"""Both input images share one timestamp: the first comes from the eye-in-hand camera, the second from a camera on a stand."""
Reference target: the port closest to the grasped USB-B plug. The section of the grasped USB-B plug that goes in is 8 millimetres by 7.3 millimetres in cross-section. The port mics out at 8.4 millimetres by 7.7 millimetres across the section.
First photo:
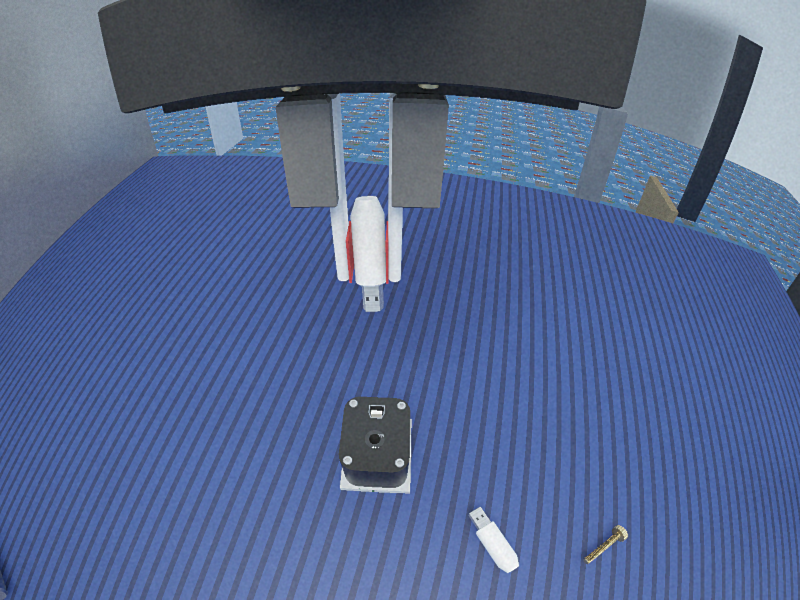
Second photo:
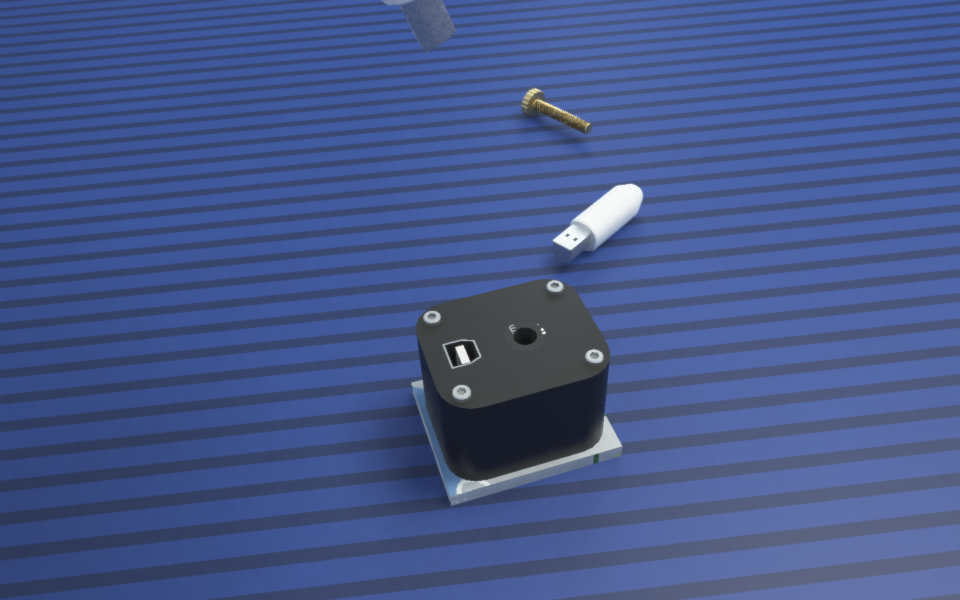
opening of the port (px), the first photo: (376, 411)
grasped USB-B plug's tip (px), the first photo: (373, 307)
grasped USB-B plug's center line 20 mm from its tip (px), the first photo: (370, 260)
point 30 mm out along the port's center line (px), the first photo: (375, 385)
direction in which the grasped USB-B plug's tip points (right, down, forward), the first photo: [0.04, 0.89, 0.46]
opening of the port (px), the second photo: (462, 352)
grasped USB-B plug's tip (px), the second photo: (435, 34)
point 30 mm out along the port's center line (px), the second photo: (455, 268)
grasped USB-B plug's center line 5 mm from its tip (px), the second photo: (425, 13)
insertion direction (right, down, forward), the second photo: [0.04, 0.72, 0.69]
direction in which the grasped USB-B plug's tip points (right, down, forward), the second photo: [0.34, 0.55, 0.76]
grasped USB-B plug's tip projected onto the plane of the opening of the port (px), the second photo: (461, 349)
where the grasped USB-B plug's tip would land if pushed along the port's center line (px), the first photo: (378, 411)
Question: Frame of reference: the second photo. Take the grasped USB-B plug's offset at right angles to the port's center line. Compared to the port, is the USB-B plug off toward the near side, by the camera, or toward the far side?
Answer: Toward the far side, 1.1 mm.
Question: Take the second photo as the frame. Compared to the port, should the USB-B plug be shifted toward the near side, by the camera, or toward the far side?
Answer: Toward the near side, 1.1 mm.
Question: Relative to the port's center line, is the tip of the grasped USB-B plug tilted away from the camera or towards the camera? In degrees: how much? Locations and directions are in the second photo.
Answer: 8° away
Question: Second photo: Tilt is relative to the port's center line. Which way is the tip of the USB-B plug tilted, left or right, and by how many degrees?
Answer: Right, 18 degrees
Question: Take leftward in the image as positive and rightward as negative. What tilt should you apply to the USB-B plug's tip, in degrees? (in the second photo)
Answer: 18°
